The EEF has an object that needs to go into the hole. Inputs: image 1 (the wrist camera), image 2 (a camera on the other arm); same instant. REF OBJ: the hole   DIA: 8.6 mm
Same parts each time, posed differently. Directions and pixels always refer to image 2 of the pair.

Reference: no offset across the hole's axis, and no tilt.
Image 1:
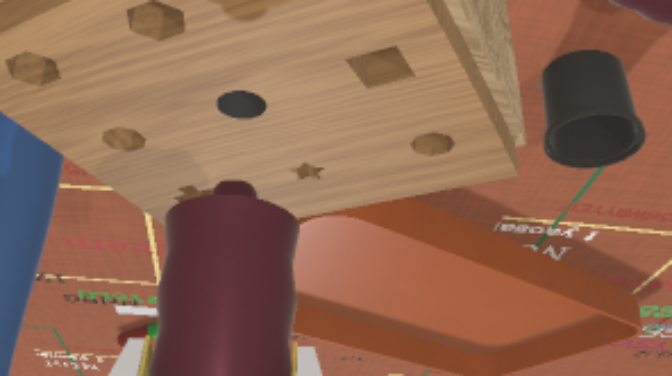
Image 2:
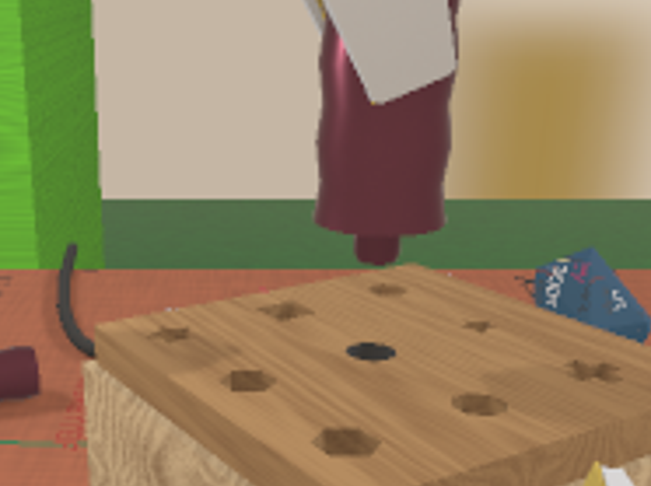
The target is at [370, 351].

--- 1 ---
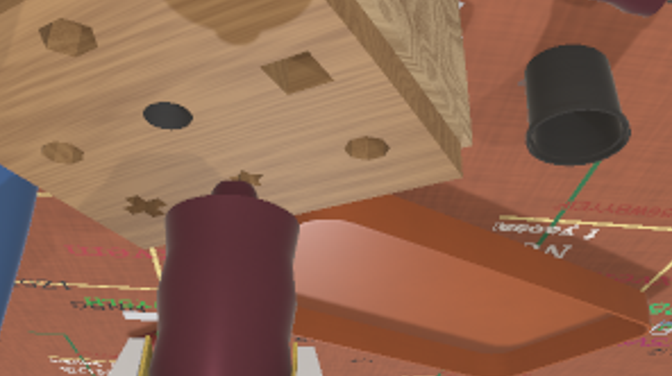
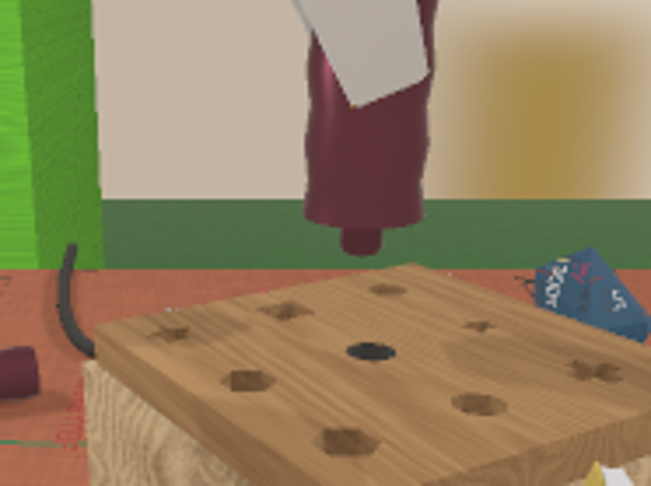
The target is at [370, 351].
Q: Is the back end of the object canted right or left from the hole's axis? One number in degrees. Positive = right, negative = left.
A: 0
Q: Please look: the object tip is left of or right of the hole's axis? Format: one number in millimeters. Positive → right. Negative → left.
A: -2.7

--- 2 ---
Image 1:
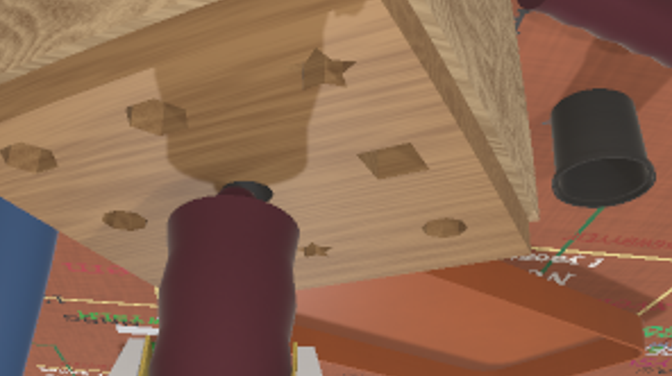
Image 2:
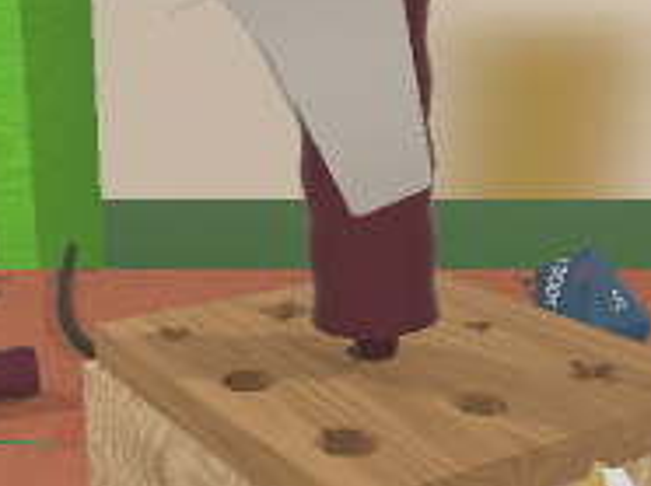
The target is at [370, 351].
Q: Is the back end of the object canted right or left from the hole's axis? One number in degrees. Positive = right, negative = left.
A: -6
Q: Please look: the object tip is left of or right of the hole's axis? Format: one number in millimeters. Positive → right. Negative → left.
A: 1.0
